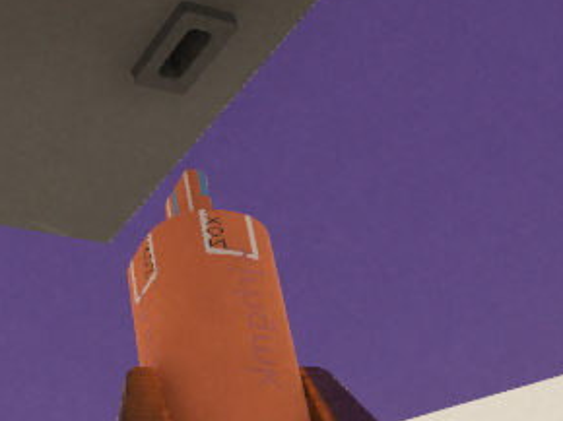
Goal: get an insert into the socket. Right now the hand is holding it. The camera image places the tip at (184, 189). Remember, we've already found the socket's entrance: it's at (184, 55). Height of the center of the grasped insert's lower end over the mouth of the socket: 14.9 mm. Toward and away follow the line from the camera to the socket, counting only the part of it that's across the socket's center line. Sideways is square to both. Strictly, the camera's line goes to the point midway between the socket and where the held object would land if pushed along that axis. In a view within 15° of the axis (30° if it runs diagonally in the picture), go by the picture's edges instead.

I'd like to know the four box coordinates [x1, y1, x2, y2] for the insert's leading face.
[162, 167, 206, 209]

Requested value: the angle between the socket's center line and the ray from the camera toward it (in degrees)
47°

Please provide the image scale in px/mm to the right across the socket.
9.3

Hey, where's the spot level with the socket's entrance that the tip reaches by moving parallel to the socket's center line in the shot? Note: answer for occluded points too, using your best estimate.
(157, 88)

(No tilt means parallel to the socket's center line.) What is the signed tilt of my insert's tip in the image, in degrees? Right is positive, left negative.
3°

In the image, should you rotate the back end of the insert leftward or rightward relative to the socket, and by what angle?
Rightward, 3°

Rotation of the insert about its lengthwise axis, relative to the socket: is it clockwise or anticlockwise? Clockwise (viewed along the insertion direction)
Anticlockwise

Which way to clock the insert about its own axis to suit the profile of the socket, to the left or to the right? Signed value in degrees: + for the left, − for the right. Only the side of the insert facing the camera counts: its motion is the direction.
-8

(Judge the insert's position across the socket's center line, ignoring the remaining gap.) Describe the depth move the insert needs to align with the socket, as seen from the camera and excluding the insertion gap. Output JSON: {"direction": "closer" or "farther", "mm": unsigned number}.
{"direction": "closer", "mm": 4.0}

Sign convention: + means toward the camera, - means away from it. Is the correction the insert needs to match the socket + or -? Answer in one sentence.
The correction is +.

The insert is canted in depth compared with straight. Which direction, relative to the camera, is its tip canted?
Away from the camera

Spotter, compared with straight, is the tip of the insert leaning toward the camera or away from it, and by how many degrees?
Away from the camera, 5°

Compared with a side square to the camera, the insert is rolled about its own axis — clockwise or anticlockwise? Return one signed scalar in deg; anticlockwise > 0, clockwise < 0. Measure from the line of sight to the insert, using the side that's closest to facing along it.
-30
